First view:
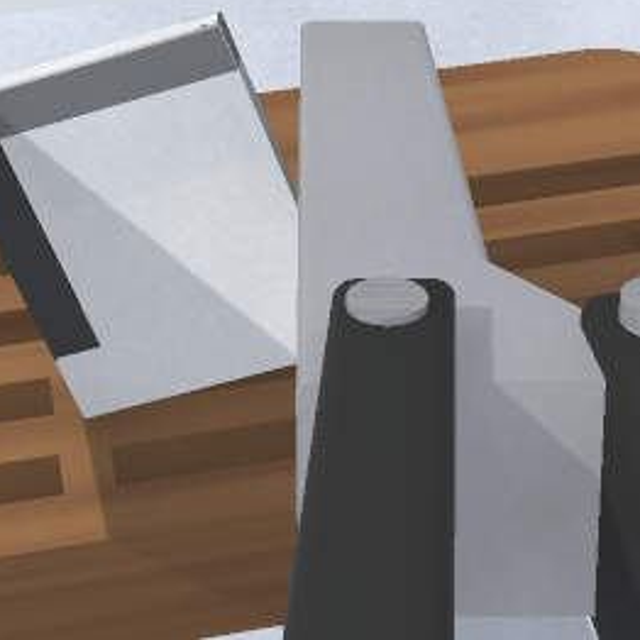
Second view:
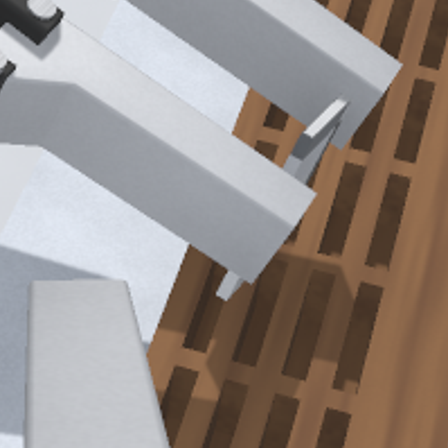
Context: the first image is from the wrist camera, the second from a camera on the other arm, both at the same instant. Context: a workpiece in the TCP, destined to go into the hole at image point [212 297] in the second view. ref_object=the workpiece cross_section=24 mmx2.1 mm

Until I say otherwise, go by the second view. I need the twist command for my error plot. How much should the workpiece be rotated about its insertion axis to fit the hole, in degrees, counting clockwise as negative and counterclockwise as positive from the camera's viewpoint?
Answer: 11°
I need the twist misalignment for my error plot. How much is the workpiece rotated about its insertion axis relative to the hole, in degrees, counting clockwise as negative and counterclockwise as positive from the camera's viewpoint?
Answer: -11°
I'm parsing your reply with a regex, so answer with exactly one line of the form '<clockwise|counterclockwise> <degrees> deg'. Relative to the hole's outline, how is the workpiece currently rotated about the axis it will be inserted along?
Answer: clockwise 11 deg
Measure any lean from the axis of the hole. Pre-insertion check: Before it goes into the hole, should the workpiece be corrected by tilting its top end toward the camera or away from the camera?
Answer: Its top end should be tilted 16° toward the camera.
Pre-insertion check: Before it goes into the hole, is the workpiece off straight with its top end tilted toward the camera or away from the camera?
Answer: Its top end is tilted 16° away from the camera.
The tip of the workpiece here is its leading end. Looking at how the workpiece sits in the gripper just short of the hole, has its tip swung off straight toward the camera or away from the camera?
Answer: Its tip has swung 16° toward the camera.
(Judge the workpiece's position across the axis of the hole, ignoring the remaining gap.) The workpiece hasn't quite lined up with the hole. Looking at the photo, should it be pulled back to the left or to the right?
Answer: It should be pulled back to the left.
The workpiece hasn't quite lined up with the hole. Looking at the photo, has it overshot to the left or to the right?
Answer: It has overshot to the right.
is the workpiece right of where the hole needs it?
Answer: yes
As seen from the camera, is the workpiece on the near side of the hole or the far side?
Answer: far
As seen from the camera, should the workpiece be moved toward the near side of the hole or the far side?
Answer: near
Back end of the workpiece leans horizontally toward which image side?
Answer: Right
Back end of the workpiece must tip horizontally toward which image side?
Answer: Left
